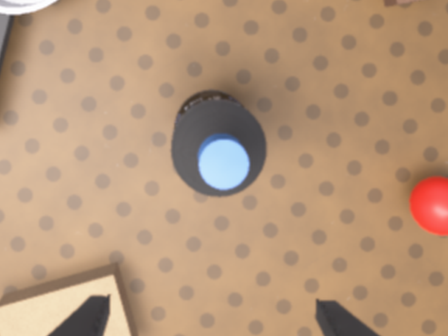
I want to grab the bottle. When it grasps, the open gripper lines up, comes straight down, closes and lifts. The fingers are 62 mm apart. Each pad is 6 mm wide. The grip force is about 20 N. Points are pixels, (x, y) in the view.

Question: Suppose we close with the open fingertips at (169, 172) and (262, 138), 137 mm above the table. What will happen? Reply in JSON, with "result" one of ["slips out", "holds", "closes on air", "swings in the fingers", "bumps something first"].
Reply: {"result": "holds"}
